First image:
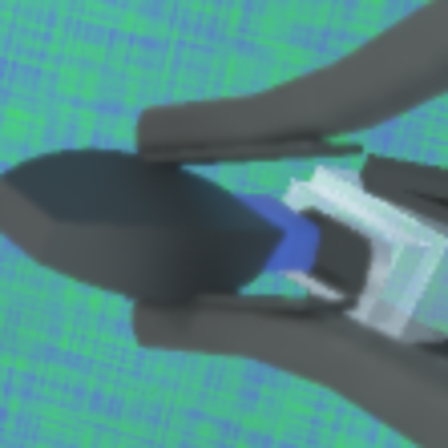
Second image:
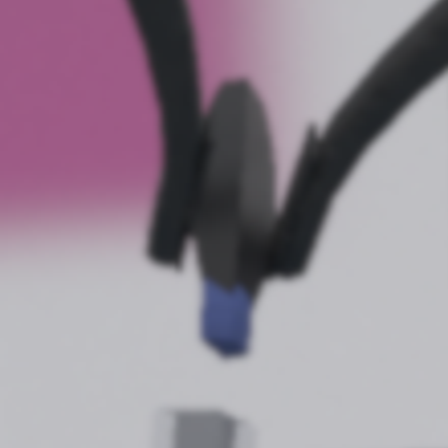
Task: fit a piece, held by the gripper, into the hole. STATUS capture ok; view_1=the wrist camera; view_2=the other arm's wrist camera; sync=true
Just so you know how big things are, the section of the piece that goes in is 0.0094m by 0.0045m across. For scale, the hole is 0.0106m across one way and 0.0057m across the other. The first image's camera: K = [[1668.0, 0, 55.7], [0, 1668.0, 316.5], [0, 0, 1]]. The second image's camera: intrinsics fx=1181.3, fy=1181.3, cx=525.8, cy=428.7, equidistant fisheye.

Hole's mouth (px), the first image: (326, 250)
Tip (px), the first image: (286, 230)
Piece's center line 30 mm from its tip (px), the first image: (85, 222)
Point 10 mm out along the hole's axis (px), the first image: (283, 248)
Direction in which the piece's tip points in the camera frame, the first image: [0.67, -0.01, 0.74]
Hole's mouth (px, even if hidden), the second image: (207, 416)
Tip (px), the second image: (226, 348)
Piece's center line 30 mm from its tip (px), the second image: (239, 144)
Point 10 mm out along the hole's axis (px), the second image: (214, 339)
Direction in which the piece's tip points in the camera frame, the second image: [0.03, 0.97, -0.25]
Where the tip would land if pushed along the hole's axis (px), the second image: (221, 417)
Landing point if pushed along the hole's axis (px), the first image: (325, 233)
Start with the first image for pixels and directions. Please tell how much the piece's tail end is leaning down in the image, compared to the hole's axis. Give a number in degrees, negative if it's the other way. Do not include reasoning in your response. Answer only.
1
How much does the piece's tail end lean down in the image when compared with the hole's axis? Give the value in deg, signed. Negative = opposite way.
1
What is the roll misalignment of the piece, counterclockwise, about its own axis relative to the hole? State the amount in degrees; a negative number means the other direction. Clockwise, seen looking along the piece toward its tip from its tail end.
-3
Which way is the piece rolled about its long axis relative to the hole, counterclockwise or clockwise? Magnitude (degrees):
Clockwise, 3°
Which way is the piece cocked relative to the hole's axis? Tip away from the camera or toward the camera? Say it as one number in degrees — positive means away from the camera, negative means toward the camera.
-8
